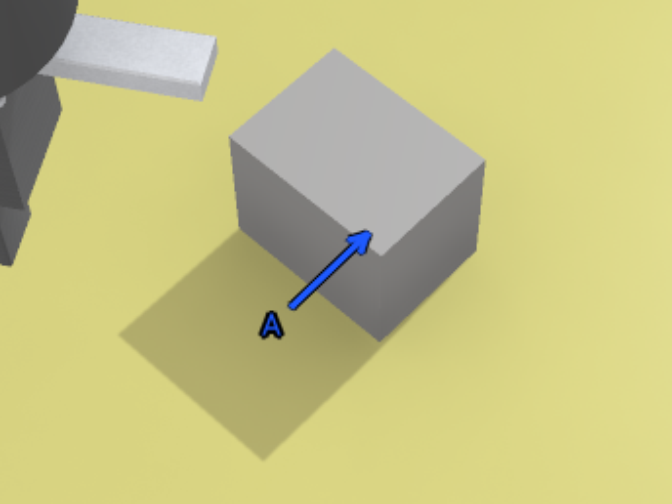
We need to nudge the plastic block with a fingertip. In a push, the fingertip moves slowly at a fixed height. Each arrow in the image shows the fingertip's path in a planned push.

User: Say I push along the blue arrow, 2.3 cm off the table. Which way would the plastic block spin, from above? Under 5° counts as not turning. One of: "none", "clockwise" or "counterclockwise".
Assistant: counterclockwise
